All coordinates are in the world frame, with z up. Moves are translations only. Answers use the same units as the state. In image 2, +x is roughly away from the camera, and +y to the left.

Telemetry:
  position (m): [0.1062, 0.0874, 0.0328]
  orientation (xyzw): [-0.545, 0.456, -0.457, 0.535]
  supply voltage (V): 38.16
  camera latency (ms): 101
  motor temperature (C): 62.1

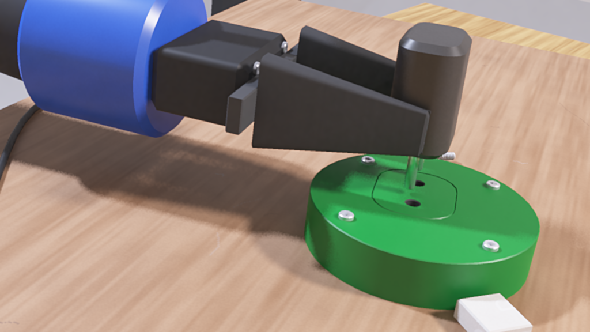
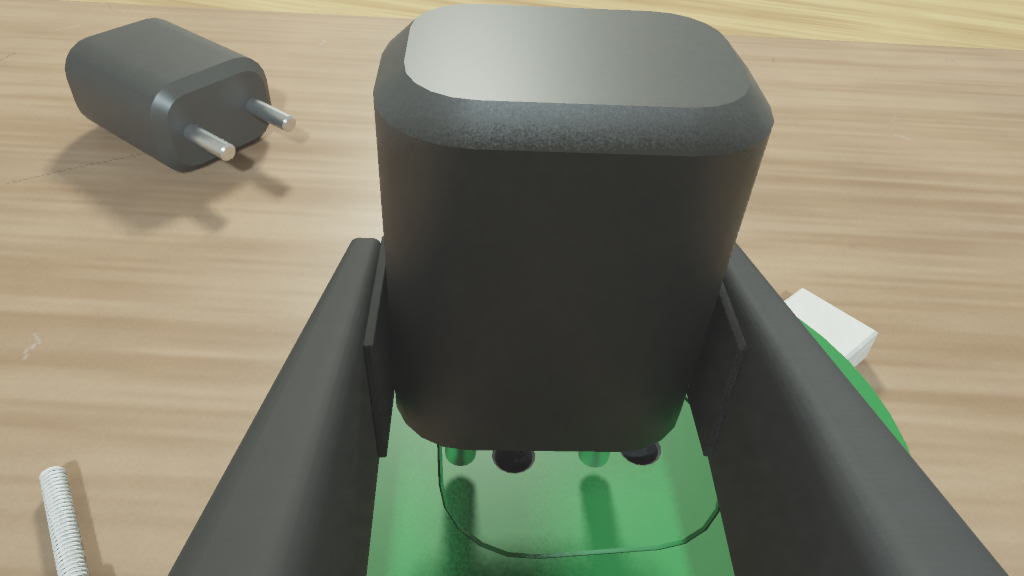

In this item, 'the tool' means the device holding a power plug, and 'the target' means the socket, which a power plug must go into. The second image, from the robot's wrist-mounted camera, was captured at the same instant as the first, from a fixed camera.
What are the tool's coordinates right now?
[0.1062, 0.0874, 0.0328]
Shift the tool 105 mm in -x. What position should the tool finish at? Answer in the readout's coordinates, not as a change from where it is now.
[0.0012, 0.0874, 0.0328]
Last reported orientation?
[-0.545, 0.456, -0.457, 0.535]
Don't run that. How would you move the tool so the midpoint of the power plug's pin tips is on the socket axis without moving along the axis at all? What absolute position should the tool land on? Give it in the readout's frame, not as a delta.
[0.1101, 0.0803, 0.0328]
